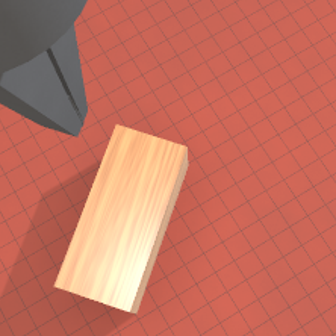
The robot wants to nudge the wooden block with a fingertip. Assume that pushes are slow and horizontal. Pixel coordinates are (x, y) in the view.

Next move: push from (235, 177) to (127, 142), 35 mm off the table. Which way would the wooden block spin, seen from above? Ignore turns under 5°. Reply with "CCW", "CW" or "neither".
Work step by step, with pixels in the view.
In the view, it goes mostly left.
The center of mass is at (126, 221). Projected to the push's height, it's at (123, 216).
The push's line passes above the center of mass.
Pushing left, above the center of mass, turns it counterclockwise.
Answer: CCW
